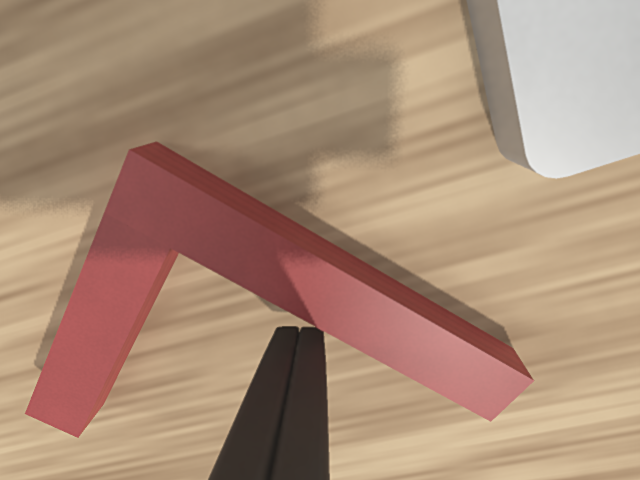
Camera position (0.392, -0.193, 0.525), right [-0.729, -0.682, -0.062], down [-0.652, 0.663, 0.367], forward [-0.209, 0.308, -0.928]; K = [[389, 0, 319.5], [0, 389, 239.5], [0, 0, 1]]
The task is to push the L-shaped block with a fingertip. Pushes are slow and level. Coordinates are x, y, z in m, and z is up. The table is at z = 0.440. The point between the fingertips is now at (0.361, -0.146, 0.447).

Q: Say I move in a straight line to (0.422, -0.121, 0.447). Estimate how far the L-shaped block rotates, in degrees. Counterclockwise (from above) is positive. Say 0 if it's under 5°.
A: 0

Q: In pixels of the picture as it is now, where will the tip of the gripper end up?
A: (31, 237)
